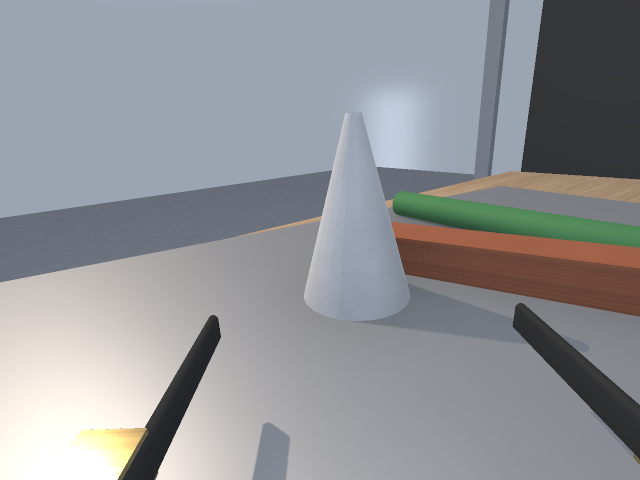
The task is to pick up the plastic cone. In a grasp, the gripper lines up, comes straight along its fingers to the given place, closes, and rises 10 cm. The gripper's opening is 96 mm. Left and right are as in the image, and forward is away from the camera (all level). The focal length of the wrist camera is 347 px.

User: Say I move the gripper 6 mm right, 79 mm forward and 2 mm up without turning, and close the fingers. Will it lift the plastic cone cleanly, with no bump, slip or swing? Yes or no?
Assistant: Yes

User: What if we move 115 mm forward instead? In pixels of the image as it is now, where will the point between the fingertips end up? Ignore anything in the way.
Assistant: (343, 225)

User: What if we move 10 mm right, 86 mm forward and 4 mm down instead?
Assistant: (365, 246)
